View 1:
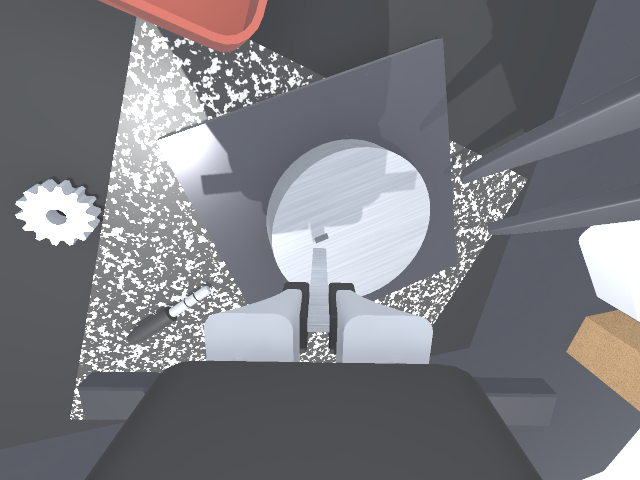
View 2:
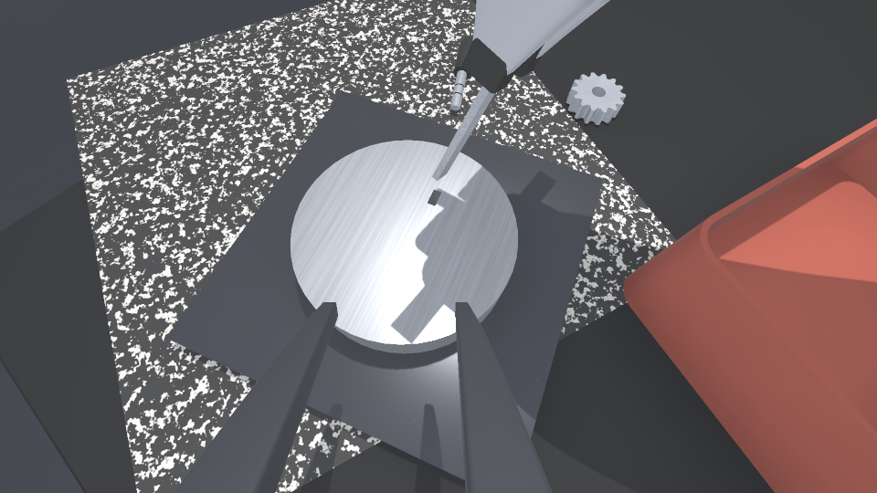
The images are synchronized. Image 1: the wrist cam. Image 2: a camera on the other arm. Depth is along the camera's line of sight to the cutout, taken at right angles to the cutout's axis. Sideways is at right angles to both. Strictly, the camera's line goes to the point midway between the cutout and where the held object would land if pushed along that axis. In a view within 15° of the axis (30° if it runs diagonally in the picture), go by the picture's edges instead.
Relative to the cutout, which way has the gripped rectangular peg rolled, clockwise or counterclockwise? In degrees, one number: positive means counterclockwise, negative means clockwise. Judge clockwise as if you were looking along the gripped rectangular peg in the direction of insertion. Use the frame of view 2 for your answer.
-19
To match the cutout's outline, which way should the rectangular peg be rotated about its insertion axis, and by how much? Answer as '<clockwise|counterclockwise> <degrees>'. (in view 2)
counterclockwise 19
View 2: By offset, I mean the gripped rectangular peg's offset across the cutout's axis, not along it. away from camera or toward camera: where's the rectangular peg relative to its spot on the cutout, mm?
away from camera, 4.3 mm
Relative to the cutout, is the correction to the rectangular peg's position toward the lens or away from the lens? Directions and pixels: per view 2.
Toward the lens
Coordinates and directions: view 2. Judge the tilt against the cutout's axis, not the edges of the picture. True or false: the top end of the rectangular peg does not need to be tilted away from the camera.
True
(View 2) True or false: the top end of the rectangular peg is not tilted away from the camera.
False
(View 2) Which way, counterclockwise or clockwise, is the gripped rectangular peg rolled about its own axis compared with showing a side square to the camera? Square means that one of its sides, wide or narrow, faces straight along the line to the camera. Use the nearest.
Clockwise
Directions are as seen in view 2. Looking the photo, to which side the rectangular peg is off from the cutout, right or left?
Right
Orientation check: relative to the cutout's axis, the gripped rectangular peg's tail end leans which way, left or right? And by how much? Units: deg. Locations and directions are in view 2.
Right, 19°
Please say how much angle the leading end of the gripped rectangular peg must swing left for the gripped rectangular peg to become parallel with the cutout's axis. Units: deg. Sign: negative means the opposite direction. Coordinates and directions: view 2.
-19
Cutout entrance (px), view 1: x=321, y=238
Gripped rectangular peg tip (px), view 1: x=319, y=250
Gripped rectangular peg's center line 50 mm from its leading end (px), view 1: x=319, y=290
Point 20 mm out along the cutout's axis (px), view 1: x=332, y=255
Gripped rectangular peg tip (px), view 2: x=439, y=175
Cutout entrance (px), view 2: x=434, y=197
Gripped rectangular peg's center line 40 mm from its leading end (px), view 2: x=478, y=106
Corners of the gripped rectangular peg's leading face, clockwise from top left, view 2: x=431, y=176, x=441, y=169, x=446, y=174, x=436, y=181
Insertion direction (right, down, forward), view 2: [-0.02, 0.41, 0.91]
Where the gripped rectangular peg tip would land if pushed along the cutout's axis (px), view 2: x=438, y=189
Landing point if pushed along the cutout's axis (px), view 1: x=314, y=241
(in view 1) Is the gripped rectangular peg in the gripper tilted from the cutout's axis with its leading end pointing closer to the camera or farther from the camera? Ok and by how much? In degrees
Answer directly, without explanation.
Farther, 18°
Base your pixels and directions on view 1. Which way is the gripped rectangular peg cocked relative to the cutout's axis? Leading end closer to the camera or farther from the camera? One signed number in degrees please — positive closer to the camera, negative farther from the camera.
-18
